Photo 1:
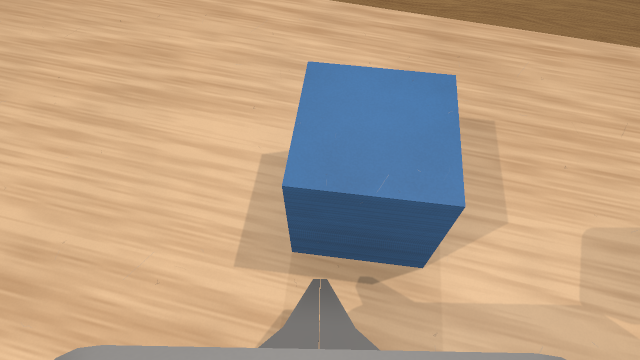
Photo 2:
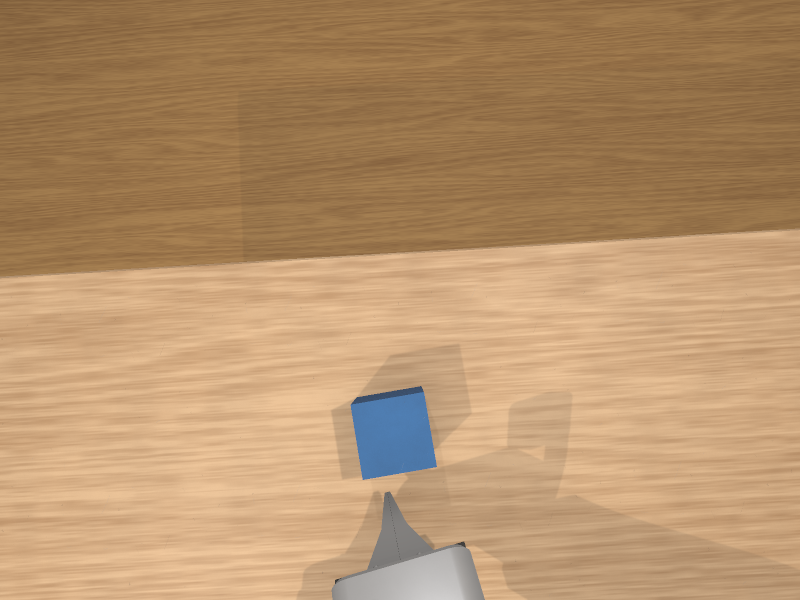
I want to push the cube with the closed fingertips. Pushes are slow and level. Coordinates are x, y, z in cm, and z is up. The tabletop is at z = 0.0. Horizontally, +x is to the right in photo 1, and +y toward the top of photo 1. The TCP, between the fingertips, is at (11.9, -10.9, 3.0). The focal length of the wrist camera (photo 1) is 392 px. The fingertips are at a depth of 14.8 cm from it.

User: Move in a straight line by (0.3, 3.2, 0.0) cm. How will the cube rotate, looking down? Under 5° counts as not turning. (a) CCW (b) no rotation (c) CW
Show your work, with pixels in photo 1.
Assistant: The push goes from (320, 283) to (327, 208).
In photo 1, it goes mostly up.
The center of mass is at (368, 169).
The push's line passes left of the center of mass.
Pushing up, left of the center of mass, turns it clockwise.
Answer: c
